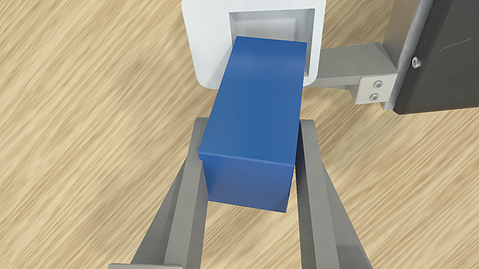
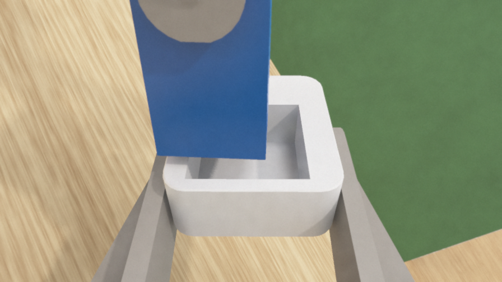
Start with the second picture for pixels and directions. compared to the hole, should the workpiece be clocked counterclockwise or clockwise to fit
counterclockwise
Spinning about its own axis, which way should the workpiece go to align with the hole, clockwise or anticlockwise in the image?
It should go anticlockwise.
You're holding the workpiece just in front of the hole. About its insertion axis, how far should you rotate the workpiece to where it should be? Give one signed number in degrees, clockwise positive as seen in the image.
-3°
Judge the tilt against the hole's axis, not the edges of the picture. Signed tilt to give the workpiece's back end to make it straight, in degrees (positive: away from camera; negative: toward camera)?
-8°
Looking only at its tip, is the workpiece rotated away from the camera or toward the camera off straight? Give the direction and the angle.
Toward the camera, 8°
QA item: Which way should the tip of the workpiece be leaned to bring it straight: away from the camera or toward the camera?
The tip should be leaned 8° away from the camera.
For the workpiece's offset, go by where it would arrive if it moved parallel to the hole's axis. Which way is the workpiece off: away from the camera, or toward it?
away
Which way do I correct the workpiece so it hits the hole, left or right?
right
